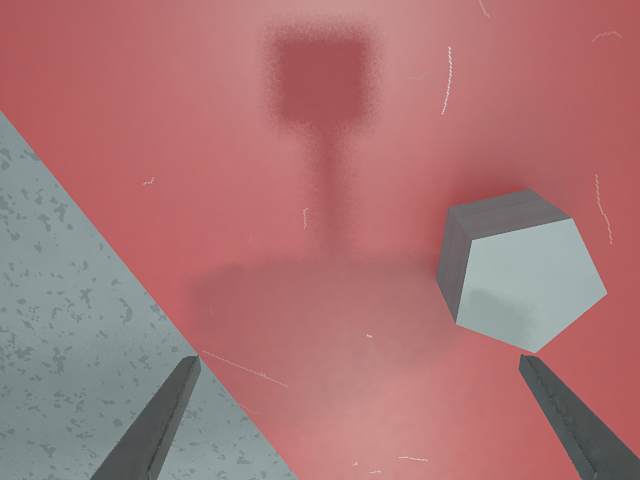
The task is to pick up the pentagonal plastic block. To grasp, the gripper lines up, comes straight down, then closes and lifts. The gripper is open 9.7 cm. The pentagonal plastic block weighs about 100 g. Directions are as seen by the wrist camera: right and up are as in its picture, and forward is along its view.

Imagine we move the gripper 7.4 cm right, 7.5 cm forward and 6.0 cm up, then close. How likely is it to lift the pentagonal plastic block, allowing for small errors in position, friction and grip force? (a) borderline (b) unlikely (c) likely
b

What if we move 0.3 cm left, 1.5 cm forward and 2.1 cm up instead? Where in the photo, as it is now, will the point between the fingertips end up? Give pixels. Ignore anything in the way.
[346, 289]

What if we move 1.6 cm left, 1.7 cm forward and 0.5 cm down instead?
[307, 363]

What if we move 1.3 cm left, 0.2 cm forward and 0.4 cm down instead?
[316, 372]

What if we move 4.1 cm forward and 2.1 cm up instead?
[350, 282]
